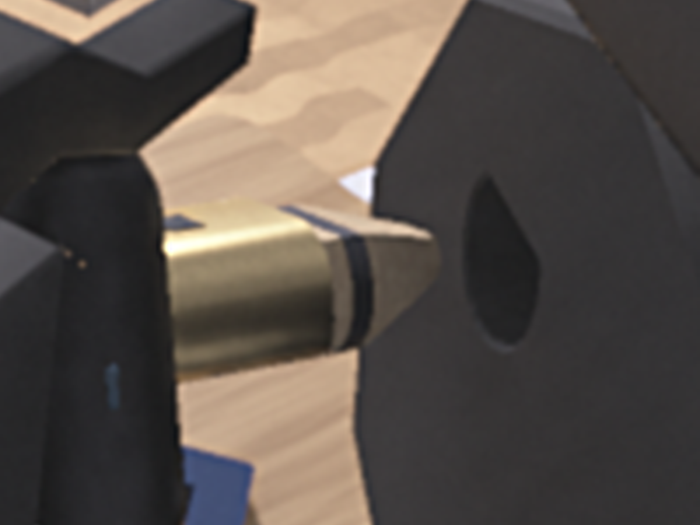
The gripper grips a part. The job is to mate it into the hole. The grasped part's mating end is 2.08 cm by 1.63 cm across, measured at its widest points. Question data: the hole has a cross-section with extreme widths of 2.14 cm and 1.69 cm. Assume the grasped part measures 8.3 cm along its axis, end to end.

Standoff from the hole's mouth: 8.5 mm

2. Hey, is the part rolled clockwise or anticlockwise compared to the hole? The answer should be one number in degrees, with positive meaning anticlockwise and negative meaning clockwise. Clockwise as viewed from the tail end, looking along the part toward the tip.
26

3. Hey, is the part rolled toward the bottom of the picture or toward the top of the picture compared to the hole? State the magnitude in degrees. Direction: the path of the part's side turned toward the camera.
Up, 26°
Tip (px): [420, 250]

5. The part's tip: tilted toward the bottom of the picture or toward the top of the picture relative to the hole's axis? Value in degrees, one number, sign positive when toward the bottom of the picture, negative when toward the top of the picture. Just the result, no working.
-10

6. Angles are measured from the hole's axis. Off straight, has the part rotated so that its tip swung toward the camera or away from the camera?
Away from the camera

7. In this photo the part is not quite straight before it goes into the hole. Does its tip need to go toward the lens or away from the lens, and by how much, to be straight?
Toward the lens, 9°
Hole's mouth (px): [499, 257]
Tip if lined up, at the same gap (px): [429, 257]
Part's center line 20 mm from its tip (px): [271, 276]
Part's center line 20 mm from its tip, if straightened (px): [259, 248]

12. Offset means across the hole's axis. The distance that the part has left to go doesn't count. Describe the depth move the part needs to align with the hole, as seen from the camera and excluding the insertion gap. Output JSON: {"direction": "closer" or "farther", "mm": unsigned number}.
{"direction": "closer", "mm": 3.0}

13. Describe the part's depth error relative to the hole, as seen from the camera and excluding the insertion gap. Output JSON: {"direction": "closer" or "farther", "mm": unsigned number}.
{"direction": "farther", "mm": 3.0}
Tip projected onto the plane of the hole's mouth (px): [488, 250]
